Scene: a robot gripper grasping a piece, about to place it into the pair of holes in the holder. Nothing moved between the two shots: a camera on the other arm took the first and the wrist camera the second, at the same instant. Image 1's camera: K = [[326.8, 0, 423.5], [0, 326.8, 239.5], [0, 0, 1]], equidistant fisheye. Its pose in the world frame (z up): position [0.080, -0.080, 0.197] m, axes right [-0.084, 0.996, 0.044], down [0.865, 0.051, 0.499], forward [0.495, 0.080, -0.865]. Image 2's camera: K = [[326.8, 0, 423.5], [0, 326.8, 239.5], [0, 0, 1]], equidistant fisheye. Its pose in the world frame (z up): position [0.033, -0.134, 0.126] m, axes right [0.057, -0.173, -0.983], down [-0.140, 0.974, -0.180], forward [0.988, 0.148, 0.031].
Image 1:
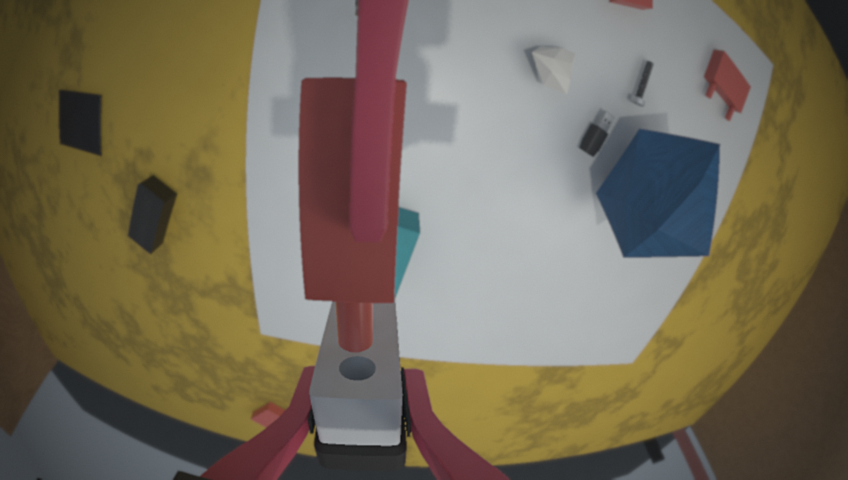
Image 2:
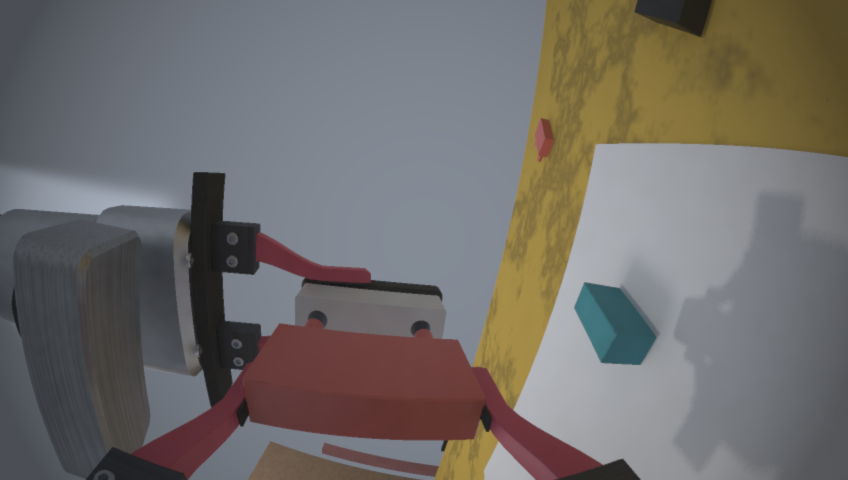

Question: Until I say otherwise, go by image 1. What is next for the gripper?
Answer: It's lined up and straight, so slide it straight in.
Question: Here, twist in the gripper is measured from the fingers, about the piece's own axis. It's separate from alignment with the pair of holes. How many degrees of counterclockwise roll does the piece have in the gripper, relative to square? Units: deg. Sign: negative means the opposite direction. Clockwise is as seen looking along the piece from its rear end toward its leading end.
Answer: -5
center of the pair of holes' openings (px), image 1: (362, 316)
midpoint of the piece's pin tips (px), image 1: (361, 295)
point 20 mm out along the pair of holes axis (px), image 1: (361, 235)
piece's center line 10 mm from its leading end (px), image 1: (361, 254)
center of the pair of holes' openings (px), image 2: (369, 325)
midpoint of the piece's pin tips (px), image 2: (368, 332)
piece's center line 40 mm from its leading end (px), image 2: (362, 412)
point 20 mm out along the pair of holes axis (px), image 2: (366, 354)
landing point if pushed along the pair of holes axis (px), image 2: (369, 325)
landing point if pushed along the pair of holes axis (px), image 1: (361, 316)
